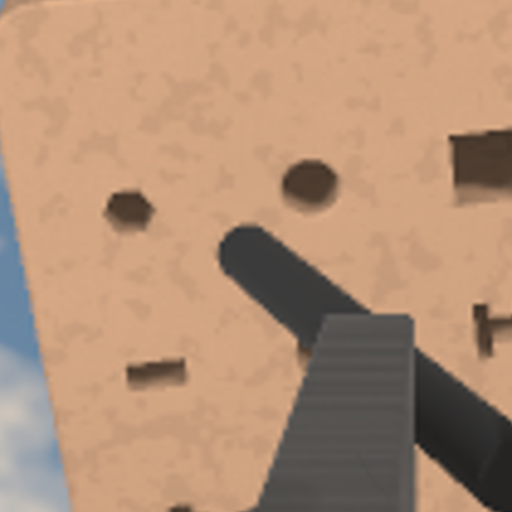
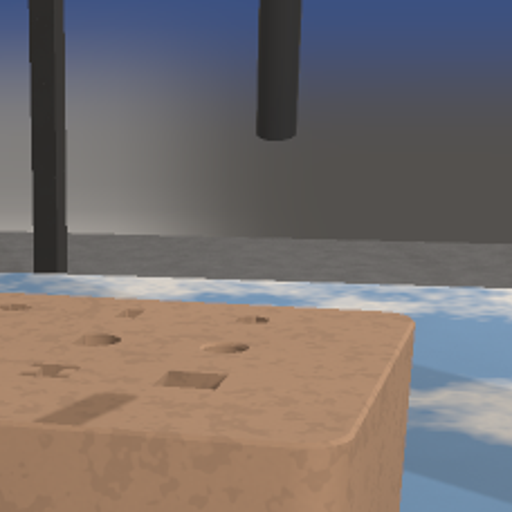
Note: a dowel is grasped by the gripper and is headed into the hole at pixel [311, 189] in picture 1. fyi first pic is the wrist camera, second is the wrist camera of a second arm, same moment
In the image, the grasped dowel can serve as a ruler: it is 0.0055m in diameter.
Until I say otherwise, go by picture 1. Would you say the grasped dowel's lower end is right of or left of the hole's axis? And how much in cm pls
left, 0.68 cm

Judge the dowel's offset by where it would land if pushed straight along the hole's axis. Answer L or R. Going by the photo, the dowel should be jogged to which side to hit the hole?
R

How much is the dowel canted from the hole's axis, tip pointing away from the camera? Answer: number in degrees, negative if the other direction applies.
4

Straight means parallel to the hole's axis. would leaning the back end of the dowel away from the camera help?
yes

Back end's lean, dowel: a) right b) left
a

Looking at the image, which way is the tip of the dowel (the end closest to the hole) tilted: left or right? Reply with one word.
left

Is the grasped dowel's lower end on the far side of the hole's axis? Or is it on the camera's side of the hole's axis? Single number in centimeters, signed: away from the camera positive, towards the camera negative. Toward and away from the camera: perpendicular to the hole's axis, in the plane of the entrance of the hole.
-0.44

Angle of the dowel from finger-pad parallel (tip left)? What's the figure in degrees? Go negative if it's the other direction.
25
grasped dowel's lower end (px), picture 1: (246, 252)
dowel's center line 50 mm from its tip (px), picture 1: (482, 449)
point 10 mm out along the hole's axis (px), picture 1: (315, 222)
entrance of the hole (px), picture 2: (224, 347)
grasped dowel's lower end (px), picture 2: (276, 132)
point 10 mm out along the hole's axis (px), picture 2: (226, 275)
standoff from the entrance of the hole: 2.82 cm
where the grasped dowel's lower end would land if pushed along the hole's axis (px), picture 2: (267, 339)
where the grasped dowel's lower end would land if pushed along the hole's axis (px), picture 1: (244, 155)

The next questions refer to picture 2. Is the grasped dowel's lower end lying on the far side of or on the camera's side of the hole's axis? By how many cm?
far side, 0.54 cm

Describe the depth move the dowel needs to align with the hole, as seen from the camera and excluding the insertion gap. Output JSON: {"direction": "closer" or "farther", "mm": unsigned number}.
{"direction": "closer", "mm": 5.4}
